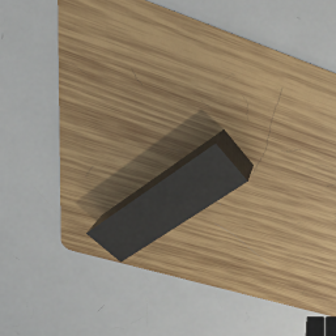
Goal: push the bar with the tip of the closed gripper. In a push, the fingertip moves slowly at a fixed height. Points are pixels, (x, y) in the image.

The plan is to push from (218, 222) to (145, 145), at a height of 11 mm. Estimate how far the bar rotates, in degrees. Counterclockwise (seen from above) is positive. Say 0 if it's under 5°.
52
